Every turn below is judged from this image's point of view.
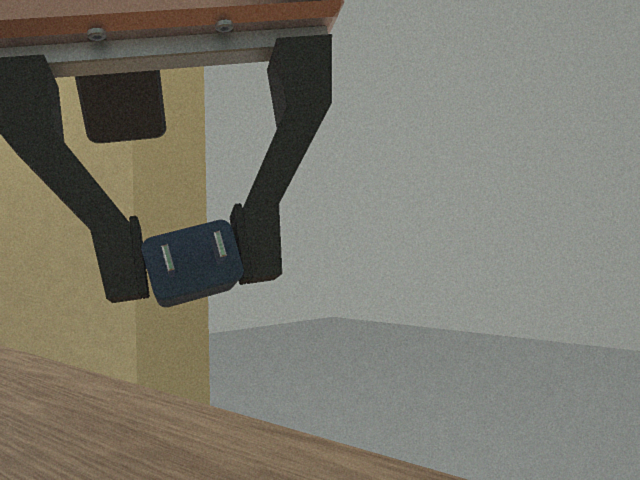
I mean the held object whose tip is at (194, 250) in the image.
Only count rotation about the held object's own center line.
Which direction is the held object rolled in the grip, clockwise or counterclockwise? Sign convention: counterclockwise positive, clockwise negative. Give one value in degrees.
7

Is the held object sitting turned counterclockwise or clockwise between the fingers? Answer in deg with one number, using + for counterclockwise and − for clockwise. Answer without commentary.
7
